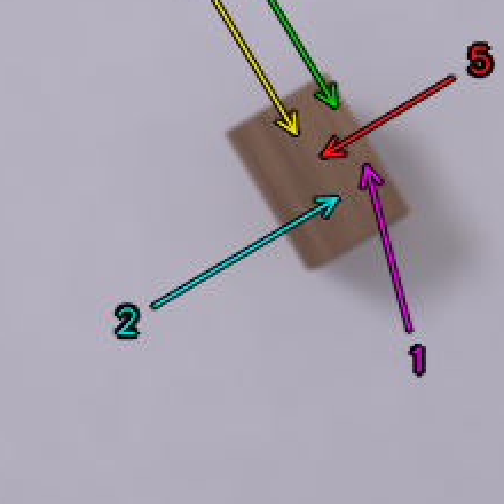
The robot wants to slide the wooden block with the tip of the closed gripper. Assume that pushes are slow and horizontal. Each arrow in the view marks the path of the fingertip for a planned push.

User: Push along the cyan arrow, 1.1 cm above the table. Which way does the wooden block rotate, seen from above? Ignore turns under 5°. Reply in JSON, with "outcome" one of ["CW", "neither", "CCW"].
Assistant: {"outcome": "CCW"}

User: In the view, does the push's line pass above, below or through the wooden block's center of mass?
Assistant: Below it

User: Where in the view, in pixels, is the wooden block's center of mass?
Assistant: [322, 177]

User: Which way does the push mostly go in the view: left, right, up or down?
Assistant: right

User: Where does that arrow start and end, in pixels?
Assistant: From [153, 306] to [336, 198]
